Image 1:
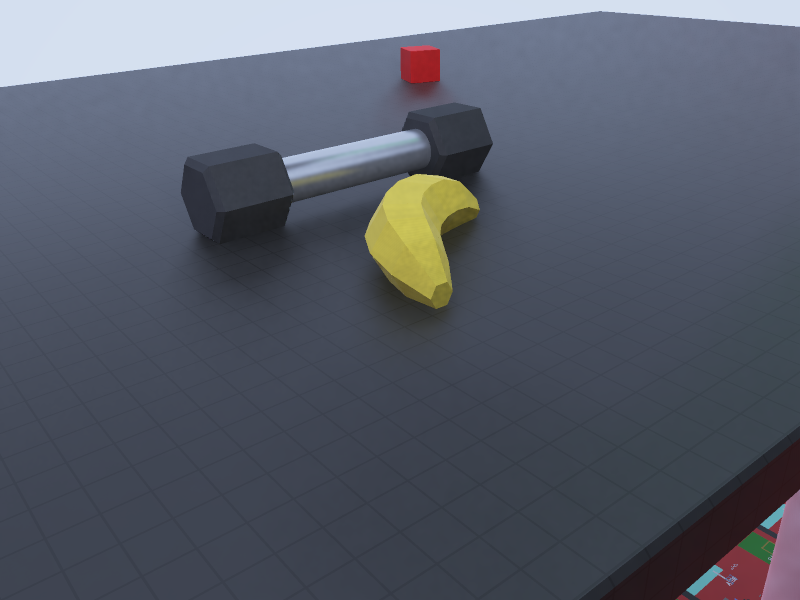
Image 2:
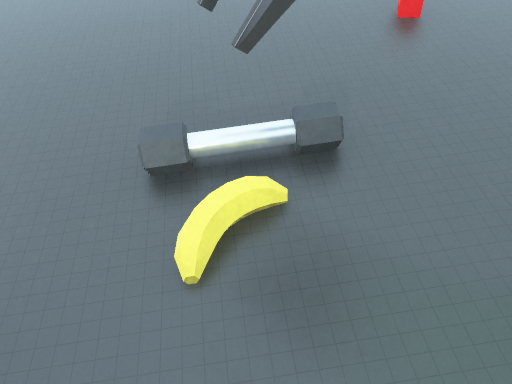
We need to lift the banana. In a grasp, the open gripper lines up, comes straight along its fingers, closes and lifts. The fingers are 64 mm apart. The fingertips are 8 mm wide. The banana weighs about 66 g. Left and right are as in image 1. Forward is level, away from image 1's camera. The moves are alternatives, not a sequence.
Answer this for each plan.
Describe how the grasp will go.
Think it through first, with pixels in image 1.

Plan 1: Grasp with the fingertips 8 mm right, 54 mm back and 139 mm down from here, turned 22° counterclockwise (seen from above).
Open fingertips: (338, 238) and (472, 247)
Their height above the table: 9 mm
Way in: clear.
The fingers overlap it by 31 mm from their tips.
Width at the pads: 35 mm
Once gripped, the pads press on it about 5° from head-on.
Weight: about 66 g
Center of mass: (417, 225)
The pads can hold that.
Answer: It's held firmly, and lifts cleanly.

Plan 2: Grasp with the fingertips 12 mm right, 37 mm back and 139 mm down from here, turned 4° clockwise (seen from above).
Open fingertips: (362, 216) and (465, 244)
Their height above the table: 9 mm
Way in: clear.
The fingers overlap it by 29 mm from their tips.
Width at the pads: 39 mm
Once gripped, the pads press on it about 10° from head-on.
Weight: about 66 g
Center of mass: (417, 225)
The pads can hold that.
Answer: It's held firmly, and lifts cleanly.

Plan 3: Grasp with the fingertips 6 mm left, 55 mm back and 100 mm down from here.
Open fingertips: (313, 151) and (428, 172)
Their height above the table: 48 mm
Way in: clear.
Between the pads: nothing. They close 22 mm short of it.
Answer: The fingers miss it, and close on air.

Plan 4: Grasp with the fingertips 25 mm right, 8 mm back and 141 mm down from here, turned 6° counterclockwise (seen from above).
Open fingertips: (382, 202) and (491, 221)
Their height above the table: 7 mm
Way in: clear.
The fingers overlap it by 18 mm from their tips.
Width at the pads: 29 mm
Once gripped, the pads press on it about 10° from head-on.
Weight: about 66 g
Center of mass: (417, 225)
The pads can hold that.
Answer: It's held firmly, and lifts cleanly.
